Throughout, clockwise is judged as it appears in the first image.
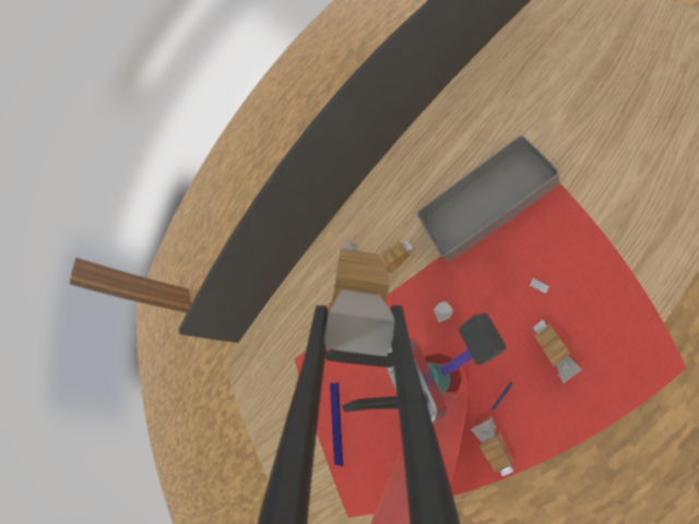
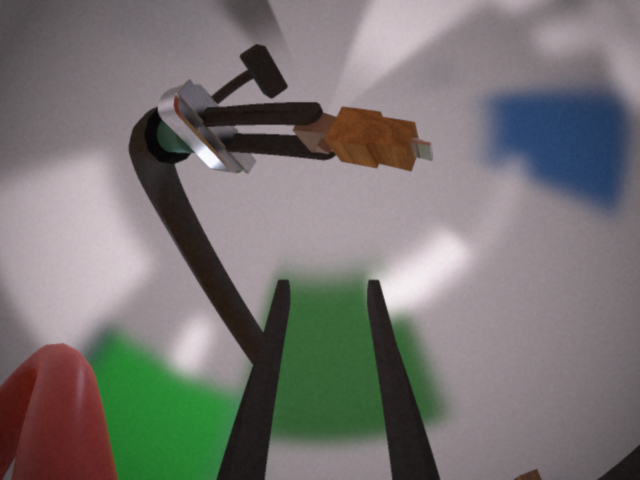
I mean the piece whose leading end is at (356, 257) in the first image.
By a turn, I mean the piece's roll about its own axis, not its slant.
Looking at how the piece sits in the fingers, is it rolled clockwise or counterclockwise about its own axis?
Clockwise
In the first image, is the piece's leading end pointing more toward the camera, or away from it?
Away
